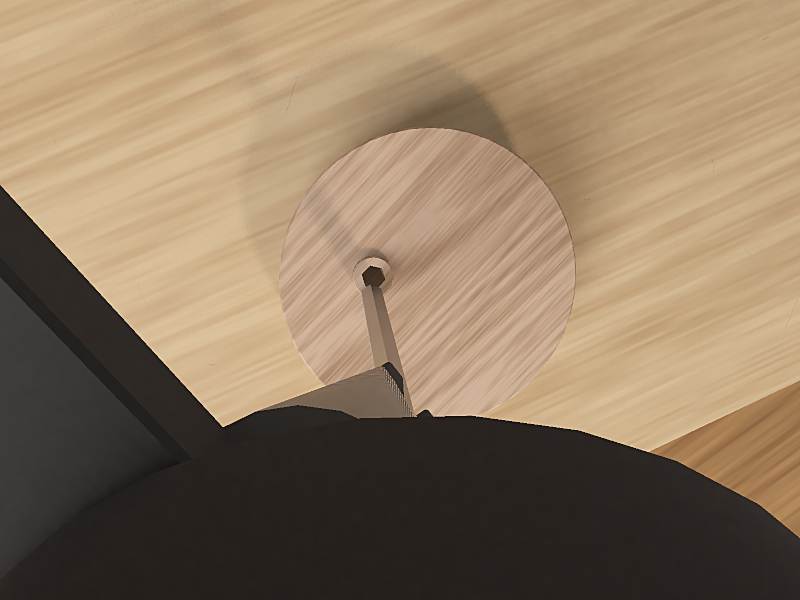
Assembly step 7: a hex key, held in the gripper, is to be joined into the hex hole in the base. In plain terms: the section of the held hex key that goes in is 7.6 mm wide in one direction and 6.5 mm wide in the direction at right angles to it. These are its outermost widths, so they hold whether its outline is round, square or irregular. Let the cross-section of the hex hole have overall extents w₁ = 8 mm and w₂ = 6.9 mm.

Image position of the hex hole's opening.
[373, 277]
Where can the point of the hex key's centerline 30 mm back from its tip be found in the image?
[381, 339]
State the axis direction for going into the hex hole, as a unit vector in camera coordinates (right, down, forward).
[-0.12, -0.14, 0.98]
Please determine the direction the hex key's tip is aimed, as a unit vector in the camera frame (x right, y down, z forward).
[-0.14, -0.42, 0.90]
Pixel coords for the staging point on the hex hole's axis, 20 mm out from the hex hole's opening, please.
[378, 284]
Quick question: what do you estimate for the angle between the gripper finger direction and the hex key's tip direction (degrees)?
12 deg
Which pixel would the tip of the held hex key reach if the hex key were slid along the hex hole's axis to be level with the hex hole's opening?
[371, 293]
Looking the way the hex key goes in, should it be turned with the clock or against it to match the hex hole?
Against it
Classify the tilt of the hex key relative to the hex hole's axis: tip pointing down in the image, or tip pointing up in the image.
Up
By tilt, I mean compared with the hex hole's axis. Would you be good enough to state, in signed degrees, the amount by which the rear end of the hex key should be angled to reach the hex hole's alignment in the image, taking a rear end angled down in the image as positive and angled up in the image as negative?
-17°
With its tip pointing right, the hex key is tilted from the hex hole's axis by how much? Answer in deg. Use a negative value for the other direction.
-1
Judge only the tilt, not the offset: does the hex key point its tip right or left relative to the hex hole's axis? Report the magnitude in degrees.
Left, 1 deg
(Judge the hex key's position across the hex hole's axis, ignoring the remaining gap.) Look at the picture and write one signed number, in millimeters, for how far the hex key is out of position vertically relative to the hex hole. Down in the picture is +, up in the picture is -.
+5.5 mm
